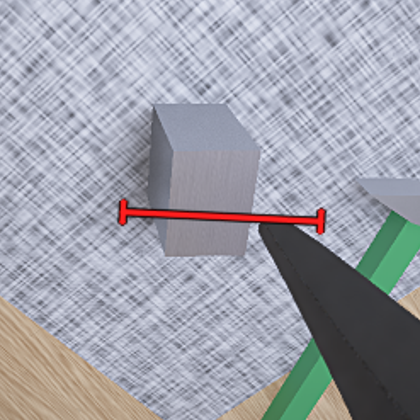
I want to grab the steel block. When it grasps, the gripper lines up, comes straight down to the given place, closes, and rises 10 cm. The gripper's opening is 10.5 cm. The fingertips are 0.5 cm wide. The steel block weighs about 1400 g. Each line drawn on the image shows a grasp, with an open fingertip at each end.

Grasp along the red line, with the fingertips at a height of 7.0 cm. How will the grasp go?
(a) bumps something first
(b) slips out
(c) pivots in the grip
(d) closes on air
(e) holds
d
